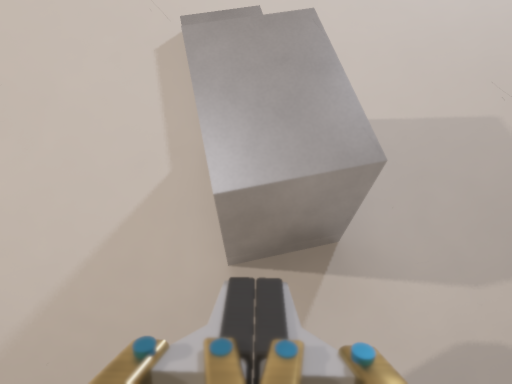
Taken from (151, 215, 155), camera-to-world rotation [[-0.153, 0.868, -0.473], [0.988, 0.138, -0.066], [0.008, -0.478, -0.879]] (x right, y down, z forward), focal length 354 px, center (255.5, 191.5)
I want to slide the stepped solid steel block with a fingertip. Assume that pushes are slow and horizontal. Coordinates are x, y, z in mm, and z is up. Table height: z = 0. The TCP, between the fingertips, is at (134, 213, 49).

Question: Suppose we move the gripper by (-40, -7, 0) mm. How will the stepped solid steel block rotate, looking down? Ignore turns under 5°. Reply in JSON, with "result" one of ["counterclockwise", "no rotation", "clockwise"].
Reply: {"result": "no rotation"}

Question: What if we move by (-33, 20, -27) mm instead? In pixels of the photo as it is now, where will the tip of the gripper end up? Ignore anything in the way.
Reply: (316, 249)

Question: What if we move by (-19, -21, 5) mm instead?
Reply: (194, 236)

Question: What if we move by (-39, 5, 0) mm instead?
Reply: (288, 200)
